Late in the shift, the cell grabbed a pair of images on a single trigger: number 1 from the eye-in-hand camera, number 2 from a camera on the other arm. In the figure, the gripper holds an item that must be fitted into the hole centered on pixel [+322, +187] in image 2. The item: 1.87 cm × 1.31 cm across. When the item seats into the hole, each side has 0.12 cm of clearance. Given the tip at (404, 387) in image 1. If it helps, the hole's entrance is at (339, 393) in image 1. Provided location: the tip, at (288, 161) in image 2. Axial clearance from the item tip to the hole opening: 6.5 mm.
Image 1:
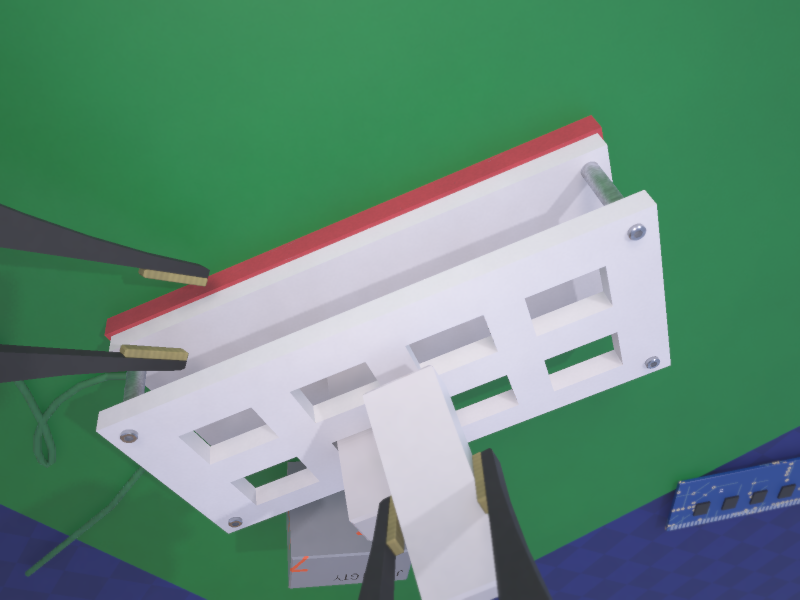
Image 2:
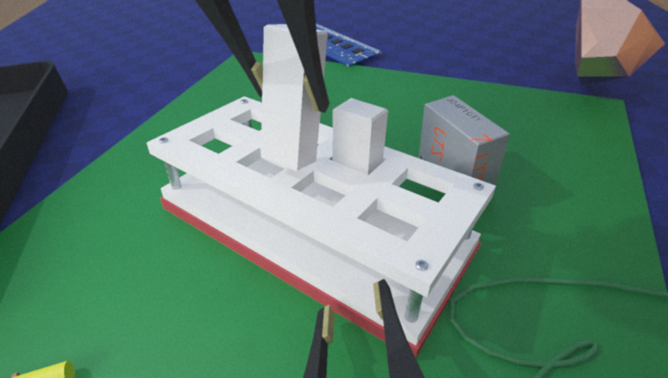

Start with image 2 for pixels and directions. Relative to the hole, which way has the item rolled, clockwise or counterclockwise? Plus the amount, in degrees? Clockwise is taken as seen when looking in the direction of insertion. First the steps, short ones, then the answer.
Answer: Across its tip, its midline runs from (273, 155) to (305, 167)
Matched to the hole, that would run from (273, 155) to (304, 167)
So it's rolled about 2° counterclockwise
Answer: counterclockwise, 2°
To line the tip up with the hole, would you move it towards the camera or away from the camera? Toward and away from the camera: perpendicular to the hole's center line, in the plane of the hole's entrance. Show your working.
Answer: Image 2: tip at (288, 161), hole at (322, 187)
Image 1: tip at (404, 387), hole at (339, 393)
Let g be the gap along the axis, d the offset away from image 2's camera, and s the offset to the right in image 2
s ≈ -13.6 mm
In image 2 it looks 11.1 mm out along the axis: 0.8 g + 0.6 d + 0.03 s = 11.1
In image 1 it looks 16.2 mm across the axis (right is positive): 0.84 d - 0.54 s = 16.2
Solving: g = 6.5 mm, d = 10.5 mm
Answer: towards
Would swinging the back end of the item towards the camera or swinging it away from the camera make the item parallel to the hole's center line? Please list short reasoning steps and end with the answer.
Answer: If it were straight, the item would be seen about 57° from end-on
It's seen about 66° from end-on
Its back end leans 66 - 57 = 9° away from the camera, so its tip points towards the camera
Answer: towards
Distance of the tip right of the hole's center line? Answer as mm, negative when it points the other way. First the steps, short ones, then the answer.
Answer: Tip at (288, 161), hole at (322, 187)
Gap along the axis ≈ 6.5 mm
Pushed straight in, it lands at (289, 173)
Its miss has a component of 32.7 px left
Scale that way ≈ 2.41 px/mm
Offset = 32.7 / 2.41 = 13.6 mm
Answer: -13.6
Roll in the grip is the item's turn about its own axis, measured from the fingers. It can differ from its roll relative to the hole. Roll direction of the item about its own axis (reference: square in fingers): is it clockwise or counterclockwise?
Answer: clockwise
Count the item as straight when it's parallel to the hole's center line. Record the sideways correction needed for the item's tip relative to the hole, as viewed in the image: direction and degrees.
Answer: Right, 6°
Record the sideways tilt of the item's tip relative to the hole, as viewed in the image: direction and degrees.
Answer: Left, 6°
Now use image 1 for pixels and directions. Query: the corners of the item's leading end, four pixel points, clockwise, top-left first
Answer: (365, 392), (428, 364), (441, 383), (381, 408)
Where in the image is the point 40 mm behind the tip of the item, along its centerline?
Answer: (456, 543)
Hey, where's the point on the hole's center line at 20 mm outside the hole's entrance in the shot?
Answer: (350, 457)
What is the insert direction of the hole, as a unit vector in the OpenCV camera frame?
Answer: [-0.20, -0.67, 0.71]
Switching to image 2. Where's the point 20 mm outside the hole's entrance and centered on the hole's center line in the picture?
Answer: (322, 145)
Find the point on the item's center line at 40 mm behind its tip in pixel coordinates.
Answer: (294, 62)
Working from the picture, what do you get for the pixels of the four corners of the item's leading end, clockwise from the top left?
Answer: (263, 158), (281, 151), (313, 163), (296, 171)
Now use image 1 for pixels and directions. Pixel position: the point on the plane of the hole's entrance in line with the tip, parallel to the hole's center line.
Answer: (399, 368)
